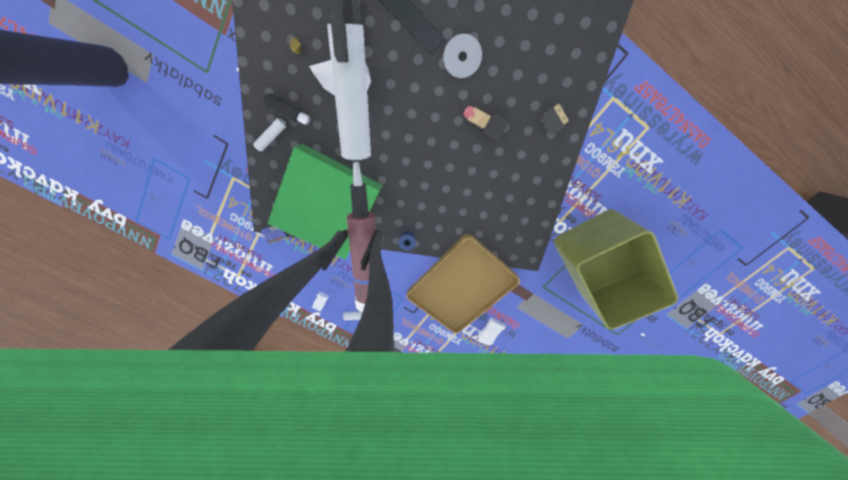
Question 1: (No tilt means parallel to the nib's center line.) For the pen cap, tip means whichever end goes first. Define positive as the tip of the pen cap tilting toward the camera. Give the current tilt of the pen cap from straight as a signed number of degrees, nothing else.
-5
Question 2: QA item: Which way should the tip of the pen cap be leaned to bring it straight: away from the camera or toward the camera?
The tip should be leaned 5° toward the camera.
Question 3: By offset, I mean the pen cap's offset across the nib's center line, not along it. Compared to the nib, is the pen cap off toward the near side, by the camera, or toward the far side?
Toward the near side, 10 mm.
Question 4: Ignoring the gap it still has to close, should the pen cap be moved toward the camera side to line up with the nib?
No
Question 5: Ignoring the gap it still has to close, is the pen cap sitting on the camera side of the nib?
Yes
